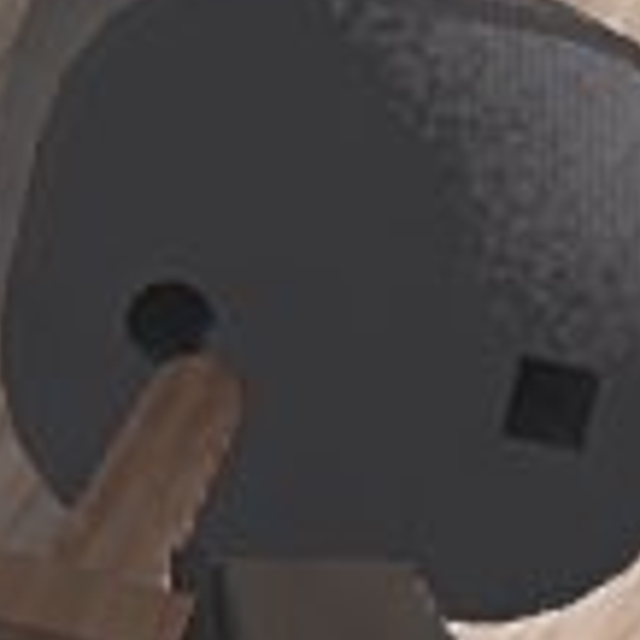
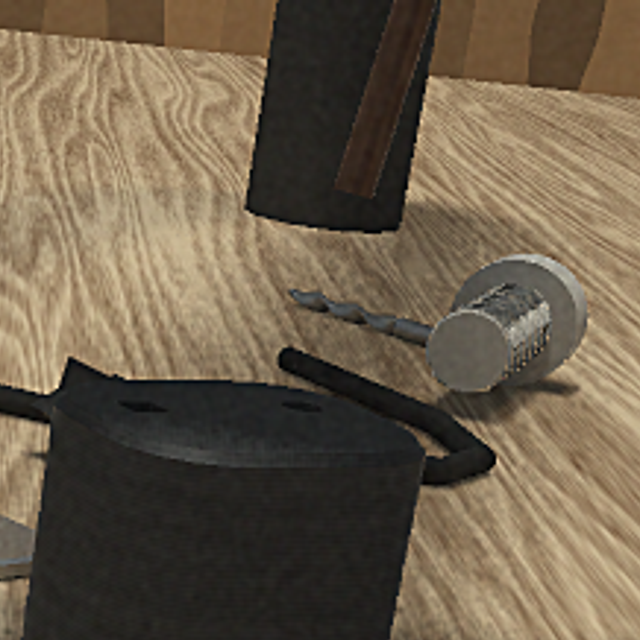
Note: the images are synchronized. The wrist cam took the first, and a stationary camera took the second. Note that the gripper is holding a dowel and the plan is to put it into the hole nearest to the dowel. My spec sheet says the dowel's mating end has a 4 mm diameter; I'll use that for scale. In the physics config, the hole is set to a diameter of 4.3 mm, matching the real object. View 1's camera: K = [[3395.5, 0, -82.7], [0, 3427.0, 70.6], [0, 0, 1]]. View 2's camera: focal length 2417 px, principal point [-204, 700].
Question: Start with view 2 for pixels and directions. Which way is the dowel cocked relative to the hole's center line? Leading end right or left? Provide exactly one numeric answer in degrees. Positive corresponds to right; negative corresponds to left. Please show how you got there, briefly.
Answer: Leading end at [352, 193]
10 mm back along its center line: [384, 94]
If it were straight, that would be at [370, 92]
The difference has a component of 14.3 px right
At about 10.29 px/mm, that's 14.3 / 10.29 = 1.4 mm
Its rear end leans asin(1.4 / 10) = 8° that way, so its leading end points left
Answer: -8
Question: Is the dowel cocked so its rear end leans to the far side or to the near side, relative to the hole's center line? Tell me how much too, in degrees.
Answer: Far side, 7°
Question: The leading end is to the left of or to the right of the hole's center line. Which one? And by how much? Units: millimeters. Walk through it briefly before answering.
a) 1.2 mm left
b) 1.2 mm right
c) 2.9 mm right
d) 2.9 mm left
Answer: Leading end at [352, 193], hole at [302, 406]
Gap along the axis ≈ 22.3 mm
Pushed straight in, it lands at [314, 408]
Its miss has a component of 11.9 px right
Scale that way ≈ 9.81 px/mm
Offset = 11.9 / 9.81 = 1.2 mm
Answer: b
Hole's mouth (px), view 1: [169, 323]
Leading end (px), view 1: [193, 403]
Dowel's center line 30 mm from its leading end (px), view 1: [99, 581]
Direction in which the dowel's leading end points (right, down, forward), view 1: [0.18, -0.10, 0.98]
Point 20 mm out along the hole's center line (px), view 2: [336, 214]
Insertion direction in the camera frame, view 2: [-0.10, 0.93, 0.35]
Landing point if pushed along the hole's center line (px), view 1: [156, 301]
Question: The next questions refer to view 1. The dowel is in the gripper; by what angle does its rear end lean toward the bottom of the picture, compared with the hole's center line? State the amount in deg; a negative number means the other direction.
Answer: -1
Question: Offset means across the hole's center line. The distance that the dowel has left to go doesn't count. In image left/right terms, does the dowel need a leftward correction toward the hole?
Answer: No
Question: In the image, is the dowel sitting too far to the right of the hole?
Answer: No
